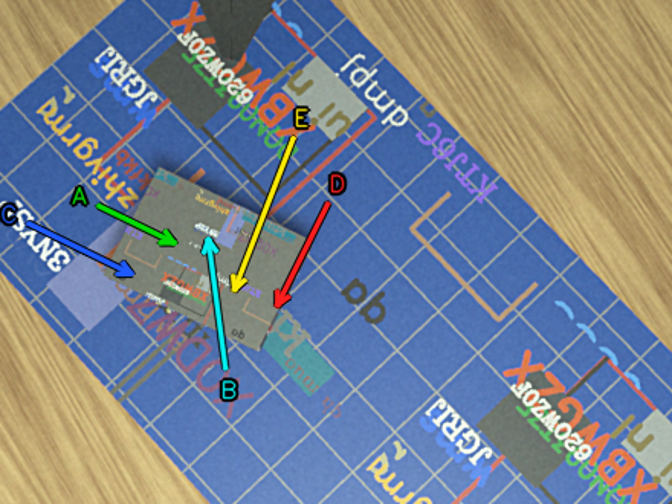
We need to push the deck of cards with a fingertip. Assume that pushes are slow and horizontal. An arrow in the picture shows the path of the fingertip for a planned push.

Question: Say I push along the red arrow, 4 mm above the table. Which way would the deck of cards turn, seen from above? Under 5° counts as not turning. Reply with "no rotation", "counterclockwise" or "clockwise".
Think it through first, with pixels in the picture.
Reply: The push goes from (327, 203) to (277, 305).
In the picture, it goes mostly down.
The center of mass is at (209, 260).
The push's line passes right of the center of mass.
Pushing down, right of the center of mass, turns it clockwise.
Answer: clockwise
